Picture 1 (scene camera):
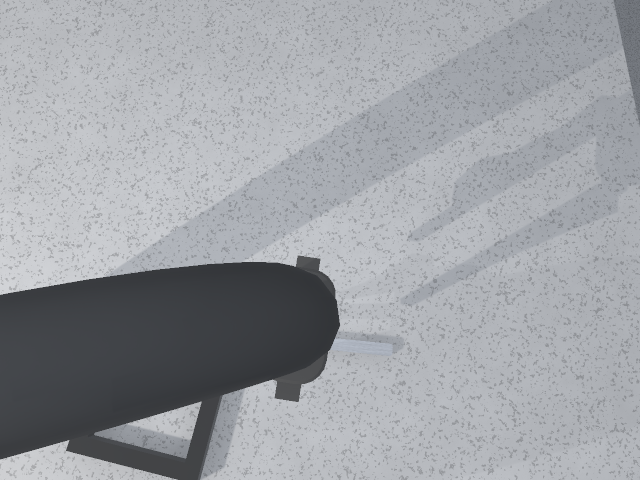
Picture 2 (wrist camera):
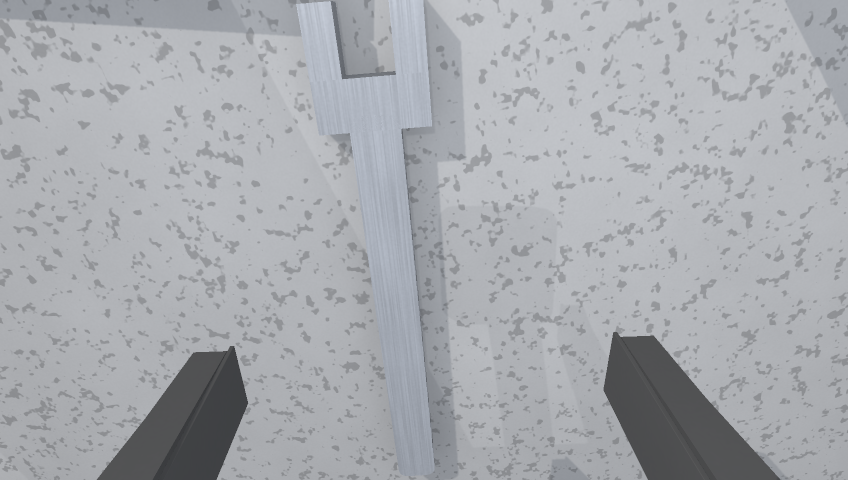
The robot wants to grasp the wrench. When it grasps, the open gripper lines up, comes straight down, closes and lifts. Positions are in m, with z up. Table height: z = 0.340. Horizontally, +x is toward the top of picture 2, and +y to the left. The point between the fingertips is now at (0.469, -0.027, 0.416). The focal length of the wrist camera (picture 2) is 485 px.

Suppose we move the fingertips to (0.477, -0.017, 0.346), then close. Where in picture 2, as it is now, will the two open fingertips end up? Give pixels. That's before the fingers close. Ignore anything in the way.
(274, 205) and (499, 197)

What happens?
It's held firmly, and lifts cleanly.
